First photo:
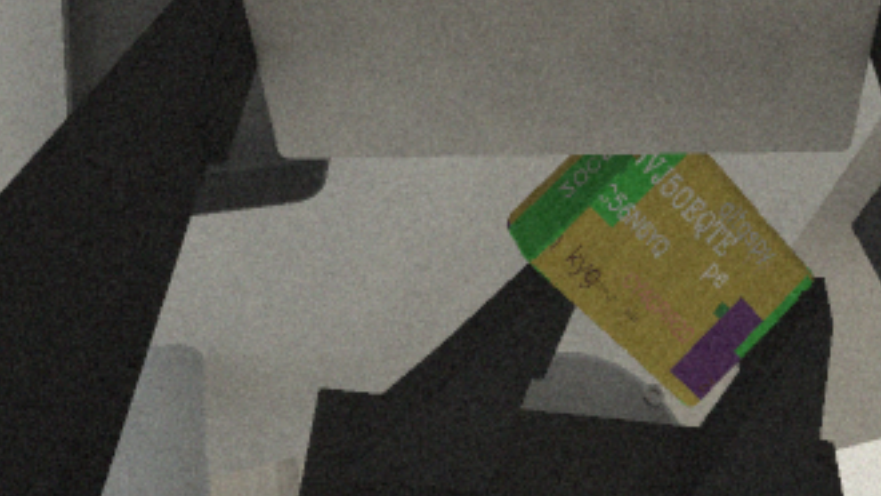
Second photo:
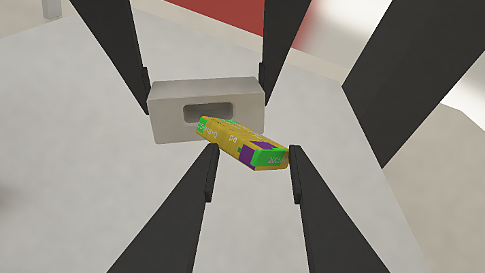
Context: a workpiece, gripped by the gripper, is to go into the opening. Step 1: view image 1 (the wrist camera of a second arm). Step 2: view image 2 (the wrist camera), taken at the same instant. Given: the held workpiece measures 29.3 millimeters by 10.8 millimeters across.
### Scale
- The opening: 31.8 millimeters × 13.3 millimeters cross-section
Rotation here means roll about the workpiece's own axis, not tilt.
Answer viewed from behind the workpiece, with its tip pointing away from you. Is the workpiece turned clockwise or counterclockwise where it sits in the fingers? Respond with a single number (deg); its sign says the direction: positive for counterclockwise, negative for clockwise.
-26.9

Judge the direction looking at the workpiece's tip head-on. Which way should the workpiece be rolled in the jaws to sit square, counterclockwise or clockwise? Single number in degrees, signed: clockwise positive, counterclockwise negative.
26.9

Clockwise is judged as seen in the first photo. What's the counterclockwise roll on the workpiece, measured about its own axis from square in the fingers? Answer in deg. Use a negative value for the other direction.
26.9

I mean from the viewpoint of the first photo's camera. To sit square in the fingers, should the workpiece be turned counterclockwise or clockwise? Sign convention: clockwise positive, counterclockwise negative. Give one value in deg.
26.9
